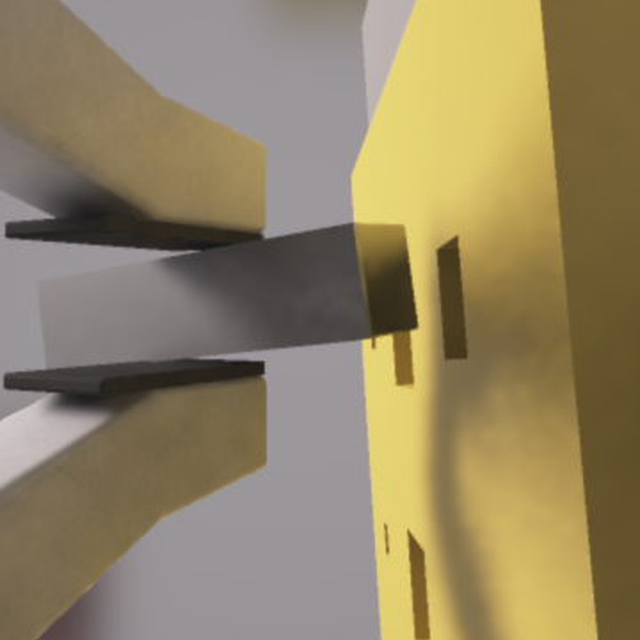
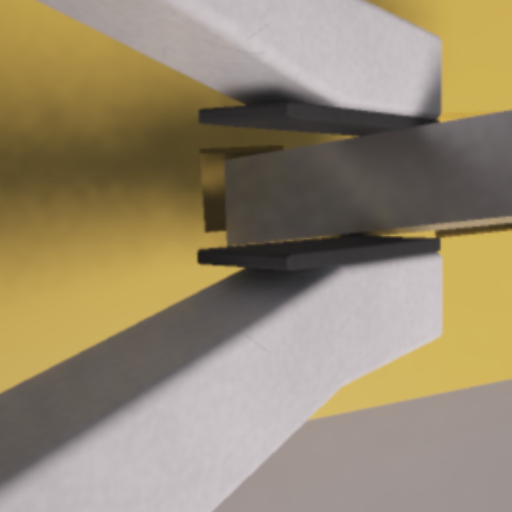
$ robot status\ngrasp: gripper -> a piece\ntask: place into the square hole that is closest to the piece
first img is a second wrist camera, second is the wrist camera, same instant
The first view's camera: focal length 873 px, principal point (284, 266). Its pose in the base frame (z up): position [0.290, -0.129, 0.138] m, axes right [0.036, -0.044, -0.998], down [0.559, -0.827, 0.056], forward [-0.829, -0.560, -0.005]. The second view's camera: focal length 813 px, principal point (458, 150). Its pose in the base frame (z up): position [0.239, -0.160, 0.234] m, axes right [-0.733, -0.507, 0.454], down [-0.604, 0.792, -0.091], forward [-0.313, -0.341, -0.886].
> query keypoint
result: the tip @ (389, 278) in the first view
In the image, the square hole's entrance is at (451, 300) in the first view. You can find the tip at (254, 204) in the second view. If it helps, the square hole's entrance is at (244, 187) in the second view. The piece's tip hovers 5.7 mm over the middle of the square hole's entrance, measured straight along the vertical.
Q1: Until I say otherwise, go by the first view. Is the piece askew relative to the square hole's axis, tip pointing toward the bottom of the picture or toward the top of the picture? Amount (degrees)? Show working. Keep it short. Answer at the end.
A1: Tip at (389, 278)
30 mm back along its center line: (153, 312)
If it were straight, that would be at (75, 295)
The difference has a component of 20.2 px toward the bottom of the picture
At about 9.58 px/mm, that's 20.2 / 9.58 = 2.1 mm
Its tail end leans asin(2.1 / 30) = 4° that way, so its tip points toward the top of the picture
=> 4° up
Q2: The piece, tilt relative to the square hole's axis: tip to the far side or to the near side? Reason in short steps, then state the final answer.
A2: If it were straight, the piece would be seen about 83° from end-on
It's seen about 116° from end-on
Its tail end leans 116 - 83 = 33° to the far side, so its tip points to the near side
=> near side
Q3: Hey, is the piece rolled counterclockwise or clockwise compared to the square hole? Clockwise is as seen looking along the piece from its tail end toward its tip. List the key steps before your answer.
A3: Across its tip, its midline runs from (382, 222) to (397, 333)
Matched to the square hole, that would run from (384, 223) to (395, 334)
So it's rolled about 4° clockwise
=> clockwise
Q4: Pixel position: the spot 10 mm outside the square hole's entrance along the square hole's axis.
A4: (346, 306)
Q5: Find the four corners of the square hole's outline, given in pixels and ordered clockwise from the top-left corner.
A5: (436, 249), (458, 234), (467, 360), (444, 359)
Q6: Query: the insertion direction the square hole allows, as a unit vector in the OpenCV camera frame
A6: [1.00, -0.06, 0.01]
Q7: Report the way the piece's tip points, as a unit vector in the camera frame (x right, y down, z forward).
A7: [0.83, -0.14, -0.54]
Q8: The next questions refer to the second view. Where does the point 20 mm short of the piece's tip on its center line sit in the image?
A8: (381, 187)
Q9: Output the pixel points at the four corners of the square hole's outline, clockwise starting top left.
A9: (199, 148), (282, 145), (288, 225), (205, 232)
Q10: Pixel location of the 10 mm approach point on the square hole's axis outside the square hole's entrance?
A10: (262, 183)
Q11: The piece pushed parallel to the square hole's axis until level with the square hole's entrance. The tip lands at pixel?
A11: (245, 206)
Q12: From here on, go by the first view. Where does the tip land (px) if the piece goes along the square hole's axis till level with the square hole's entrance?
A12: (449, 274)
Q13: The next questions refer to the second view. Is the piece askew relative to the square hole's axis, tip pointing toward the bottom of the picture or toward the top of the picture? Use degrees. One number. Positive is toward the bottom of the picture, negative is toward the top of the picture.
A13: 5
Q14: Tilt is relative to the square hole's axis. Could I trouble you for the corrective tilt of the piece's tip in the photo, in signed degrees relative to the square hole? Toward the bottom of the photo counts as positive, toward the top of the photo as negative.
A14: -5°
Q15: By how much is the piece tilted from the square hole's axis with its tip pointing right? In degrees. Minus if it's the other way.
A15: -33
